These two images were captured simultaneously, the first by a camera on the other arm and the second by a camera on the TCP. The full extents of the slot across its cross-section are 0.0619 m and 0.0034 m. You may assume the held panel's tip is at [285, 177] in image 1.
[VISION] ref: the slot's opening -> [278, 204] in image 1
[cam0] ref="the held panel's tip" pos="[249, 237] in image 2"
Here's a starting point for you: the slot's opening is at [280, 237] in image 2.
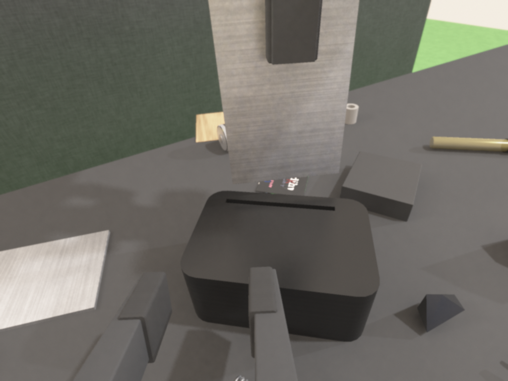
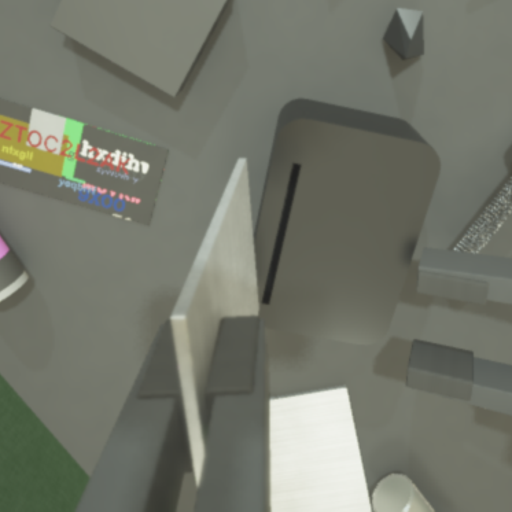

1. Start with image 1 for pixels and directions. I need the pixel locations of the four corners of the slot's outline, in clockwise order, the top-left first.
[226, 198], [334, 206], [335, 210], [225, 202]
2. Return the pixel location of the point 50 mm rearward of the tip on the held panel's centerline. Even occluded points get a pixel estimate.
[285, 91]
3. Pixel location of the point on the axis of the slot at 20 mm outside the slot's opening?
[278, 176]
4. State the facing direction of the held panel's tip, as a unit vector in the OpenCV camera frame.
[0.07, 0.81, 0.59]
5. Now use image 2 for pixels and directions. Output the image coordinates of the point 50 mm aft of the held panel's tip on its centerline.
[228, 319]
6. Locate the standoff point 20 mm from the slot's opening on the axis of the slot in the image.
[279, 262]
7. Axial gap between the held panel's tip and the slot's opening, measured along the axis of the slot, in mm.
10.4 mm
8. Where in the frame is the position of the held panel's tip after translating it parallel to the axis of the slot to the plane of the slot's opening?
[251, 225]
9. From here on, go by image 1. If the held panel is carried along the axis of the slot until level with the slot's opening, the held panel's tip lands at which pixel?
[285, 191]
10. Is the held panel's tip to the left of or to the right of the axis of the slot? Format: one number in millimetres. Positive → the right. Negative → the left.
3.8
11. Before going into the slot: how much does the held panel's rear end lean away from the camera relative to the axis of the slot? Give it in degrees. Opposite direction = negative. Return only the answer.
2
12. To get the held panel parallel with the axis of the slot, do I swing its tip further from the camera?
yes
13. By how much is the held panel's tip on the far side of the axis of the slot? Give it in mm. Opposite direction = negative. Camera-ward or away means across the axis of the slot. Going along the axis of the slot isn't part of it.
11.7
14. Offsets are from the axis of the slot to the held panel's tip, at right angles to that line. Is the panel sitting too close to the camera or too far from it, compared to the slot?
Too far
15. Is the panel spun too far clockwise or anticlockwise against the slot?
anticlockwise
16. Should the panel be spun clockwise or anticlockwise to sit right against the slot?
clockwise
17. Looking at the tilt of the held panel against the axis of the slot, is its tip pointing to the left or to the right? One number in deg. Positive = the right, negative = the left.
1
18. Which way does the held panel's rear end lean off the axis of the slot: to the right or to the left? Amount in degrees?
left, 1 degree
